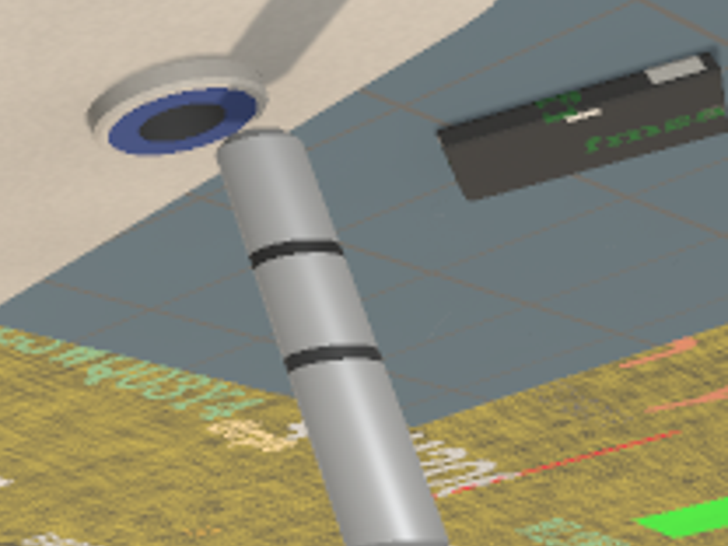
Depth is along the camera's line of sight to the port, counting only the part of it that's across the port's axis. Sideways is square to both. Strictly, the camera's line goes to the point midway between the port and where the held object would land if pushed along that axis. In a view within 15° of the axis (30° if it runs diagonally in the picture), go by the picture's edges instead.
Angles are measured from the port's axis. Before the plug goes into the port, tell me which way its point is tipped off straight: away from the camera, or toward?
Toward
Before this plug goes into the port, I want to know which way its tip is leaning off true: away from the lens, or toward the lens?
Toward the lens
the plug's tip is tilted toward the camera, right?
yes
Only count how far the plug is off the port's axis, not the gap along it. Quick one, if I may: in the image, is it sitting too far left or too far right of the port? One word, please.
right
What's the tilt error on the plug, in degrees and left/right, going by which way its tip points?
6° right
